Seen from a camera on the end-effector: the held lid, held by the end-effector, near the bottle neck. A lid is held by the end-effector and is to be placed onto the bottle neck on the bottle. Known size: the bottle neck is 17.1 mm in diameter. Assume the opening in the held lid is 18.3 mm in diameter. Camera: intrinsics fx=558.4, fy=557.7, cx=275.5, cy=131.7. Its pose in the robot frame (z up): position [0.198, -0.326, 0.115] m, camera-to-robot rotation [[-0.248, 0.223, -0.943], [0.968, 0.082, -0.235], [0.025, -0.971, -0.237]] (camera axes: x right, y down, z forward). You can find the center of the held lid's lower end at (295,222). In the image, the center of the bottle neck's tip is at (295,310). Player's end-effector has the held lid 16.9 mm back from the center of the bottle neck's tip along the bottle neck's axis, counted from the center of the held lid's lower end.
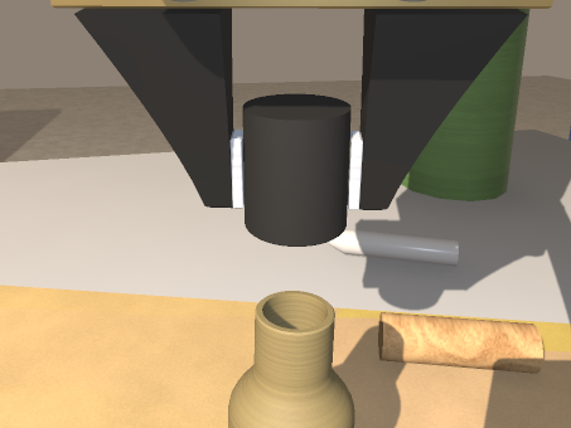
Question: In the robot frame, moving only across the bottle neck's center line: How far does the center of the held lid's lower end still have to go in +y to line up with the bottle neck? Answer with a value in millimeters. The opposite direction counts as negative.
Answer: 2.1
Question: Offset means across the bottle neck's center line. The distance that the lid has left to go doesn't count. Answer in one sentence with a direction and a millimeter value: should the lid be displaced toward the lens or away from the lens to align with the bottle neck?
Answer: It should be displaced 7.5 mm toward the lens.
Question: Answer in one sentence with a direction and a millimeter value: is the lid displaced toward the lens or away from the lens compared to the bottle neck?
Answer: It is displaced 7.5 mm away from the lens.
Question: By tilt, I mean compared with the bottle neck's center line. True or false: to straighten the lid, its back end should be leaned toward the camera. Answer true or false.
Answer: false
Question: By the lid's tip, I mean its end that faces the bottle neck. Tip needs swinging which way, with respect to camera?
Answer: Toward the camera.
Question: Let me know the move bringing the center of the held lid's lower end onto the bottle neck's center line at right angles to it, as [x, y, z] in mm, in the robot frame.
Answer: [7.2, 2.1, 0.0]
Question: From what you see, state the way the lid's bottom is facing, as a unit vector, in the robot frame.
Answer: [-0.06, 0.01, -1.00]
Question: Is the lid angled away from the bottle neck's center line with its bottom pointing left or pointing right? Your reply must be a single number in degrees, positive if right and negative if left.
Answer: 1
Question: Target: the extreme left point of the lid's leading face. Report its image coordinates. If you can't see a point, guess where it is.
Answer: (245,221)
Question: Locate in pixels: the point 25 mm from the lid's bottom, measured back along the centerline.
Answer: (296,113)
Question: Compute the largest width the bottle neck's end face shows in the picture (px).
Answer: 80 px
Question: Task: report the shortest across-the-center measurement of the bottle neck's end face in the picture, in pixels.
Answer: 43 px
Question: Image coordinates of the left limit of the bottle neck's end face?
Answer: (255,308)
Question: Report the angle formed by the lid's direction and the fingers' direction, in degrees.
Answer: 6 deg
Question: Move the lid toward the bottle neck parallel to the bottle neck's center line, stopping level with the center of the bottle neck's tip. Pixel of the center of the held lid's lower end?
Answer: (293,292)
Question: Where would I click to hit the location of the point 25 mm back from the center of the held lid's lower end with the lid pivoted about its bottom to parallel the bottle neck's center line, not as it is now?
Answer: (299,111)
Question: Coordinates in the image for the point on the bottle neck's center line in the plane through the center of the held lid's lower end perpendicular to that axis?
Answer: (297,237)
